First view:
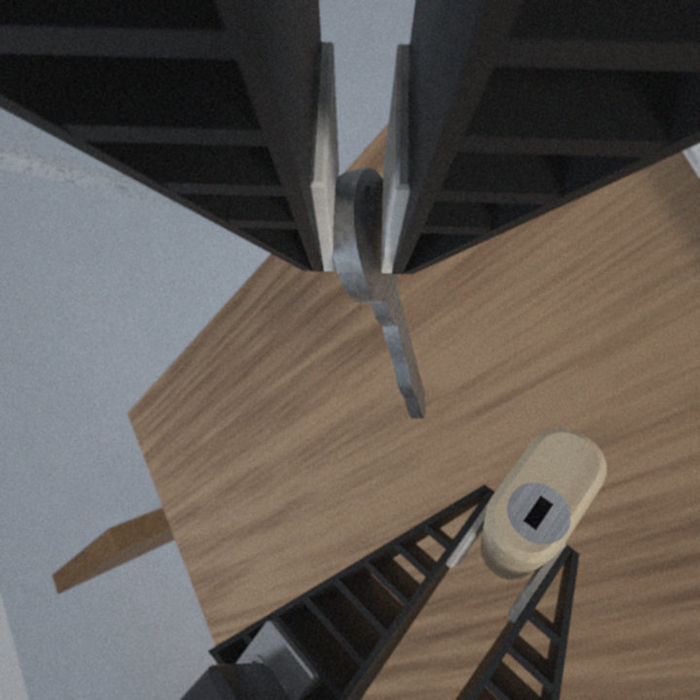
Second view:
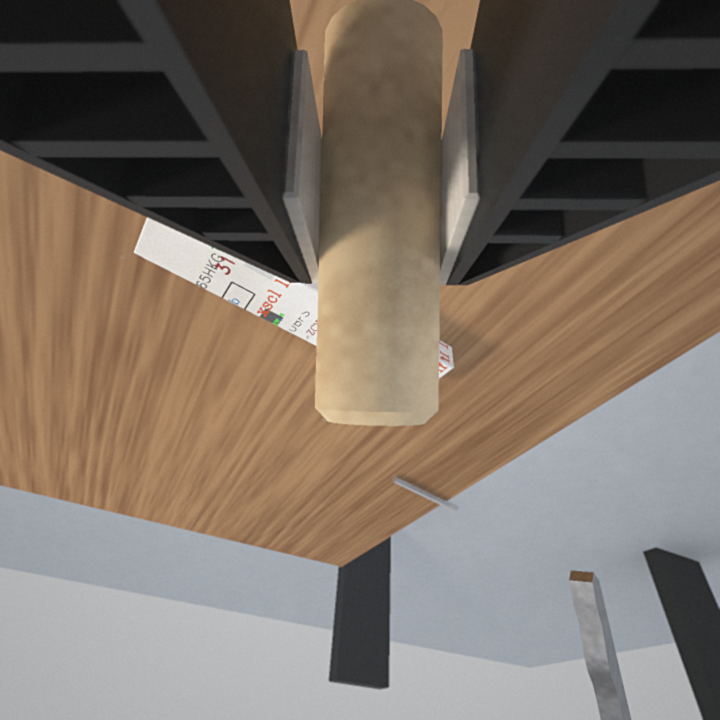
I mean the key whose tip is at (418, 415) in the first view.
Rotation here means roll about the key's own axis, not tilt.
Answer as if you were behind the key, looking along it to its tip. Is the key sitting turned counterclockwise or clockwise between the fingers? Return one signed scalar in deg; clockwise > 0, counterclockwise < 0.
+16

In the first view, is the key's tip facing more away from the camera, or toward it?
Away
